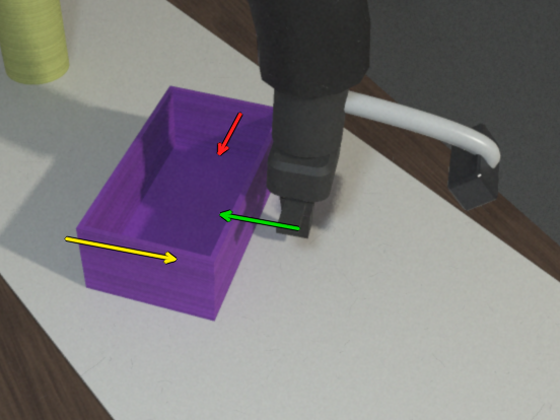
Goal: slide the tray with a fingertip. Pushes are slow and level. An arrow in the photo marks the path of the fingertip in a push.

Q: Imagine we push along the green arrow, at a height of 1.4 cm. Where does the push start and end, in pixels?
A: From [298, 228] to [221, 214]

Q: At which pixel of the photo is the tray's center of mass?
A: [190, 201]

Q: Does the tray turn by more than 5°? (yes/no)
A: no
